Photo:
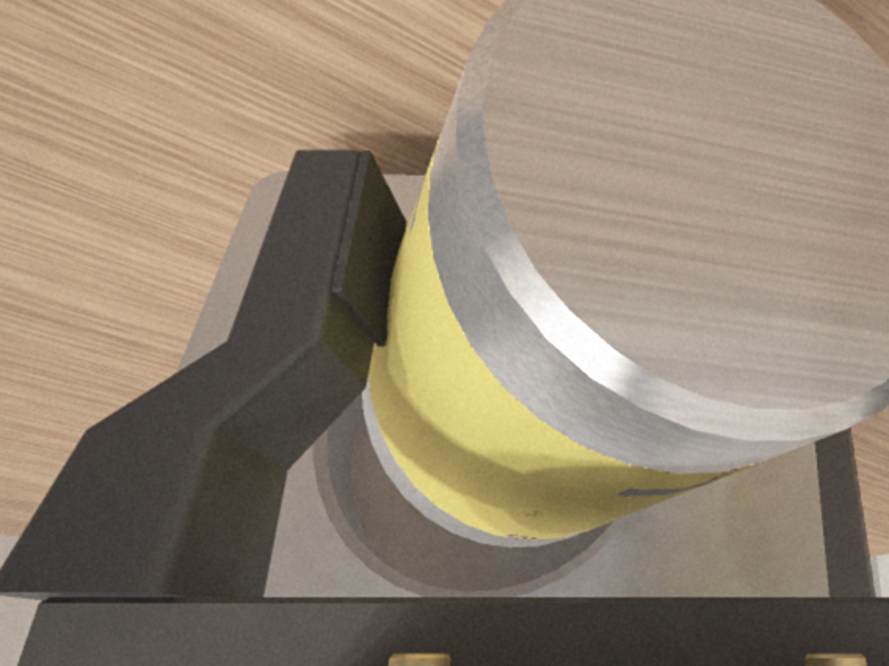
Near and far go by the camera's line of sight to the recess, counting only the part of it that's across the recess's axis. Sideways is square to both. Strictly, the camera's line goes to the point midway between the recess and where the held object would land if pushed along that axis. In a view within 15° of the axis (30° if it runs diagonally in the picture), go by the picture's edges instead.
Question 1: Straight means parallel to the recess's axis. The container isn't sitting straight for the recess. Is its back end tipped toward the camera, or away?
Toward
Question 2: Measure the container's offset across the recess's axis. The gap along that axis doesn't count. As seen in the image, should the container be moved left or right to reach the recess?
Left
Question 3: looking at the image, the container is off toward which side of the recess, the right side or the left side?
the right side
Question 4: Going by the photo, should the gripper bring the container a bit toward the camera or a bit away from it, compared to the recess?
A bit away from the camera, 3.7 mm.
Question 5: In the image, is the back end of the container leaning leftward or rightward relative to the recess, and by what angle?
Rightward, 17°
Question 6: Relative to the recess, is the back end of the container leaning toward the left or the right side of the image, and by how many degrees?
Toward the right side, 17 degrees
